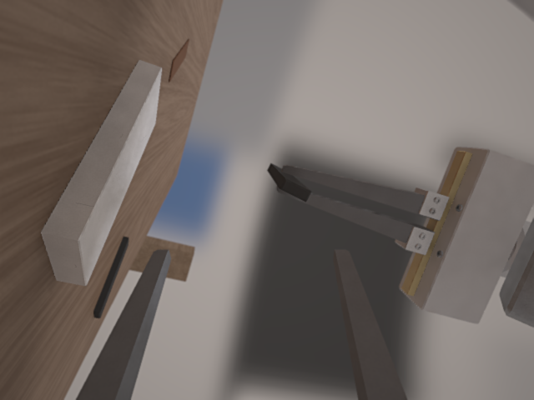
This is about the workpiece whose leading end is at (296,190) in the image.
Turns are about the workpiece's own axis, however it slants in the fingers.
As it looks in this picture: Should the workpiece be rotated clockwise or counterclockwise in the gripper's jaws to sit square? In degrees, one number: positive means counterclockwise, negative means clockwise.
10

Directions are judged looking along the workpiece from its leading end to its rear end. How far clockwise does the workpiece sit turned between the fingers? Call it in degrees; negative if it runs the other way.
10
